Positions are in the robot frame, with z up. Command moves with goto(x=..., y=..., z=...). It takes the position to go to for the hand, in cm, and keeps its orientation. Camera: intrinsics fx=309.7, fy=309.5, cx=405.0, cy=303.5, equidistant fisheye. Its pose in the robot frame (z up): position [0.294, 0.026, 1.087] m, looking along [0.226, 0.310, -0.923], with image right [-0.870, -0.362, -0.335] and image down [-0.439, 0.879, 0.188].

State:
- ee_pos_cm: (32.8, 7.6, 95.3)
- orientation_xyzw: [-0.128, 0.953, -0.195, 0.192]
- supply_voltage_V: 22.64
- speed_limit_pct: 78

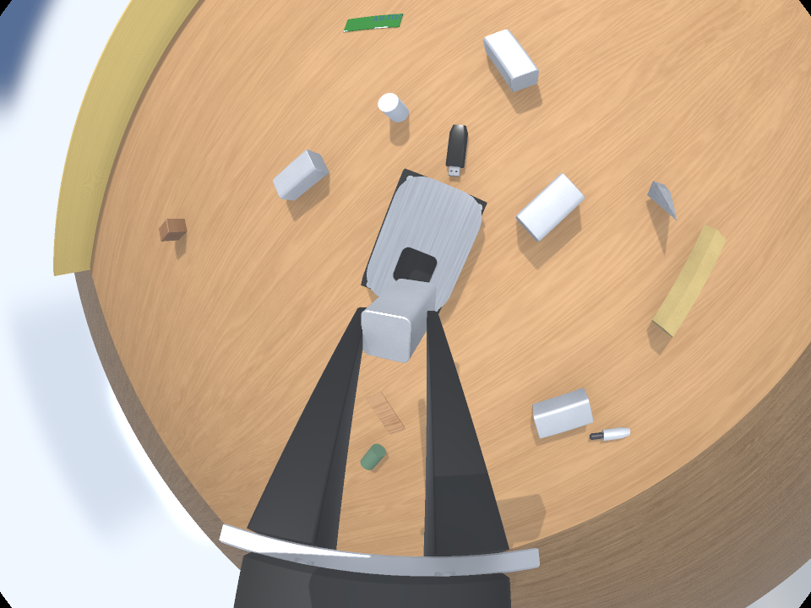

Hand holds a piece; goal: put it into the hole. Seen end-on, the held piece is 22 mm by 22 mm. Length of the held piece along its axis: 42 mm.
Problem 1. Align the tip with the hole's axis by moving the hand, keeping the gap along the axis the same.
goto(x=33.0, y=7.0, z=95.4)
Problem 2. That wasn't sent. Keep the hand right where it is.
goto(x=32.8, y=7.6, z=95.3)
